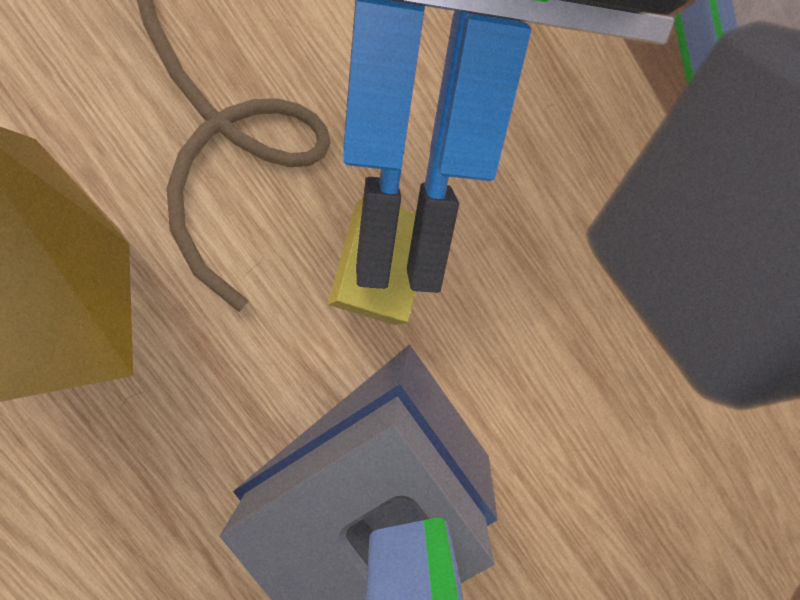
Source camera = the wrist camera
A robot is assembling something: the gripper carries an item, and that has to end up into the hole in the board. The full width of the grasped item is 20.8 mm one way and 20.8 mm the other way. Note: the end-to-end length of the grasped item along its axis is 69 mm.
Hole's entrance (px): (394, 547)
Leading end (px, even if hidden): (414, 556)
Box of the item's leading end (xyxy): [369, 516, 458, 595]
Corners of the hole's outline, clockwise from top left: (339, 536), (405, 497), (449, 557), (385, 594)
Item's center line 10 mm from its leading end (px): (416, 585)
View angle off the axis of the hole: 37.1°
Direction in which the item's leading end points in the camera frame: [-0.02, -0.20, 0.98]
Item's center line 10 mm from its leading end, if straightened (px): (414, 585)
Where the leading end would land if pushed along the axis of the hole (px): (415, 533)
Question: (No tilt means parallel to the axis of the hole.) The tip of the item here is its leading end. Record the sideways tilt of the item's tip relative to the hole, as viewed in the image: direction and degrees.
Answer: Left, 3.6°
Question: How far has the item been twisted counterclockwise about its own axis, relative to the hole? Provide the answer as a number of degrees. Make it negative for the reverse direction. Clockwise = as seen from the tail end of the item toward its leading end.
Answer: -22.8
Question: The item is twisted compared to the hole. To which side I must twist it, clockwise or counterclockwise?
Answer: Counterclockwise
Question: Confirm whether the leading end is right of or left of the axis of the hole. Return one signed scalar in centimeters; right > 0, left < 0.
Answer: +0.55
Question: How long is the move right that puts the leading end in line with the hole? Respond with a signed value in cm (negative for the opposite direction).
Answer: -0.55
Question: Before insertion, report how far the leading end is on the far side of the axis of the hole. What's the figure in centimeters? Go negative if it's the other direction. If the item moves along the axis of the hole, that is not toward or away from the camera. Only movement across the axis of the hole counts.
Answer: -0.47
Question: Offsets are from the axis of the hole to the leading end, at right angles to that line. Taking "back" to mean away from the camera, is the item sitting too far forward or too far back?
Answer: too far forward
